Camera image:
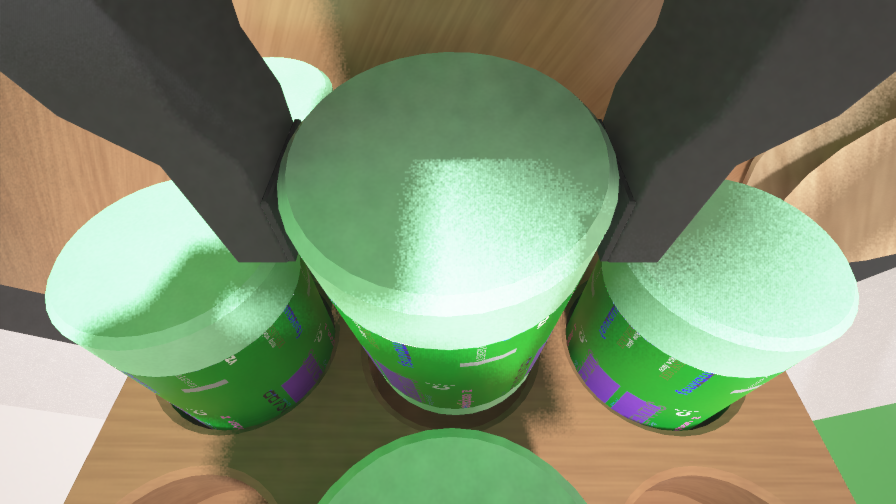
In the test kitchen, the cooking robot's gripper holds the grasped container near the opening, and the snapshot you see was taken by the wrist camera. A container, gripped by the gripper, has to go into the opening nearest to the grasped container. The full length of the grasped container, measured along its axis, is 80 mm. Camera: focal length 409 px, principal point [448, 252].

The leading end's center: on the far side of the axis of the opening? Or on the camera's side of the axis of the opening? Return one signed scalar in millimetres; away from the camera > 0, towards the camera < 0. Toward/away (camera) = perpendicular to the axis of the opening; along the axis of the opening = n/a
0.2
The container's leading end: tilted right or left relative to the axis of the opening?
right
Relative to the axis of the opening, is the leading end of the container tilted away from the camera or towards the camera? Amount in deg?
away, 8 degrees
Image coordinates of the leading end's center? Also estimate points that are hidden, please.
[455, 328]
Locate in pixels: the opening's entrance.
[450, 341]
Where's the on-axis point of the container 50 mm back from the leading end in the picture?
[450, 248]
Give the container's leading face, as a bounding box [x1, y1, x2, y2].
[379, 261, 532, 407]
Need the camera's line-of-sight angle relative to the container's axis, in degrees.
20 degrees
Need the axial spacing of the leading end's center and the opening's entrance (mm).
9.3 mm
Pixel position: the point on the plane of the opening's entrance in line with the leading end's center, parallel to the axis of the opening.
[454, 341]
